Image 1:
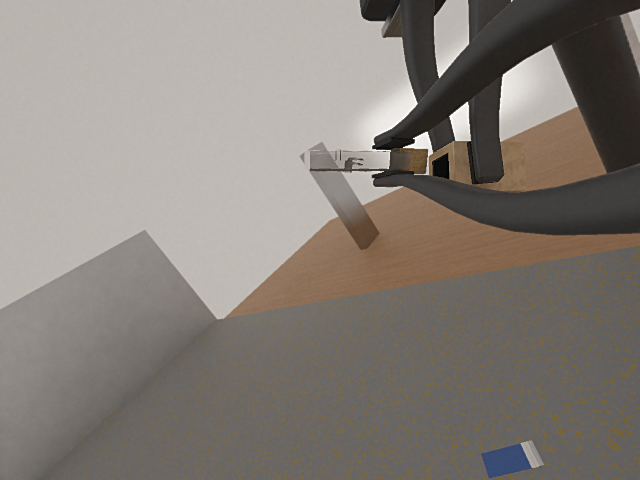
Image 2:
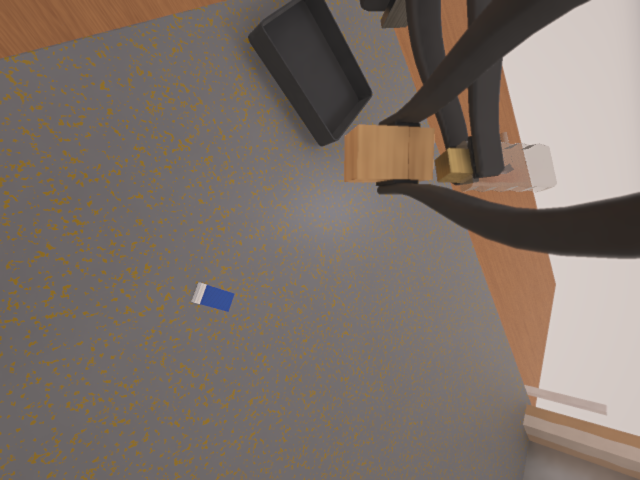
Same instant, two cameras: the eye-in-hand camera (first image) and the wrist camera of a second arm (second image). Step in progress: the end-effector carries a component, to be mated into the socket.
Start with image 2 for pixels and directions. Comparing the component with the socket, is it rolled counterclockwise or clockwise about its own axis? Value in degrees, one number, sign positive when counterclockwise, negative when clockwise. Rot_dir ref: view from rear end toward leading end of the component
-18
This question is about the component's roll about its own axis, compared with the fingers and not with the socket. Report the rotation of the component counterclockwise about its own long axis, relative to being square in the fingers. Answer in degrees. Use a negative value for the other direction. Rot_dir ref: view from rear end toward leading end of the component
-10
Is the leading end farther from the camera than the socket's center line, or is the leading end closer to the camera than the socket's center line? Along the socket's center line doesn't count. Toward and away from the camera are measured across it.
Closer
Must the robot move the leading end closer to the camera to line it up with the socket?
No
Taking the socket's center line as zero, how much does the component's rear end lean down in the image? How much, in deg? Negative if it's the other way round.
0
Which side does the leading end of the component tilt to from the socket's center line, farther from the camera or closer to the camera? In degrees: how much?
0°
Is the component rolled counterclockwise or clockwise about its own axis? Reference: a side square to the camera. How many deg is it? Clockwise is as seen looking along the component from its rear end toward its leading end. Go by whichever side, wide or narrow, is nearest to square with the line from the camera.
25° clockwise
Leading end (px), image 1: [421, 161]
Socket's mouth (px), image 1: [440, 172]
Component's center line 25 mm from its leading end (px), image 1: [369, 160]
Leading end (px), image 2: [442, 165]
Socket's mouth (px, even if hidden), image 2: [421, 157]
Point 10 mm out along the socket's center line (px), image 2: [441, 158]
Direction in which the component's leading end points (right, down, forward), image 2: [-0.98, 0.02, -0.18]
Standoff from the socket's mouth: 6.5 mm
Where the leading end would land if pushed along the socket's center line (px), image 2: [428, 165]
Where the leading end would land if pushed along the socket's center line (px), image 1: [435, 161]
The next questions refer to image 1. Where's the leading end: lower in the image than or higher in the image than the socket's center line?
Higher
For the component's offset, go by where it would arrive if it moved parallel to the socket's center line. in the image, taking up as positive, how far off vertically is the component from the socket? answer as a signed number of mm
+4.9 mm
